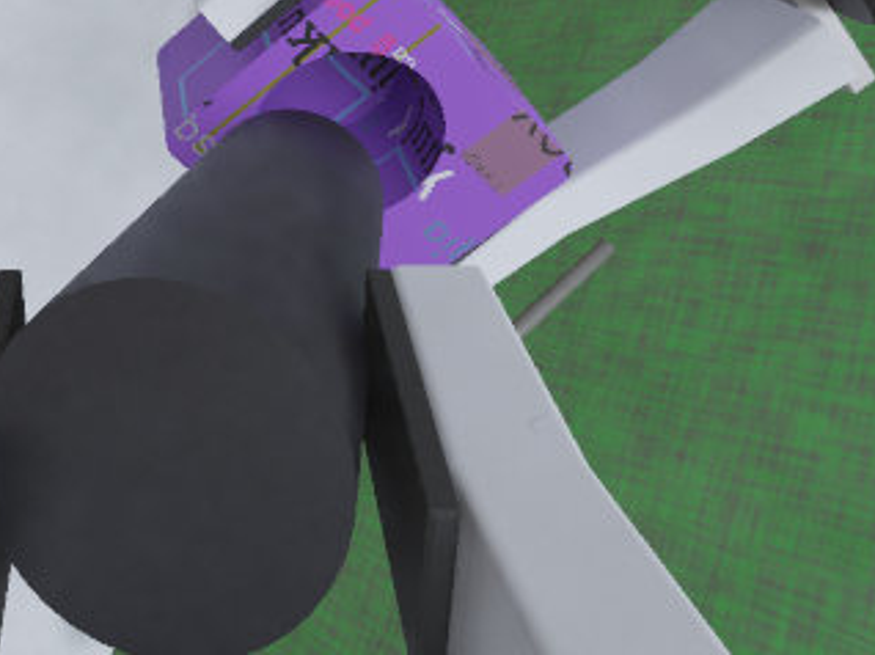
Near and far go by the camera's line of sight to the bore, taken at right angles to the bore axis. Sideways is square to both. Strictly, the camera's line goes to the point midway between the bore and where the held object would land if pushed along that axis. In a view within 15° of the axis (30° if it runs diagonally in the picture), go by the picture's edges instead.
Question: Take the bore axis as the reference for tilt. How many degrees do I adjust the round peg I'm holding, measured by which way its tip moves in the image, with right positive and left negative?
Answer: -7°
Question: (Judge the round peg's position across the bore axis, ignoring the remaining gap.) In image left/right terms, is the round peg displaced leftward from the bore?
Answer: Yes
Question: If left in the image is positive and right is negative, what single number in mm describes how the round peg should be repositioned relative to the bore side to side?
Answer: -12.9 mm
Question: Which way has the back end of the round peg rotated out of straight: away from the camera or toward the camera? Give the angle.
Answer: Toward the camera, 26°
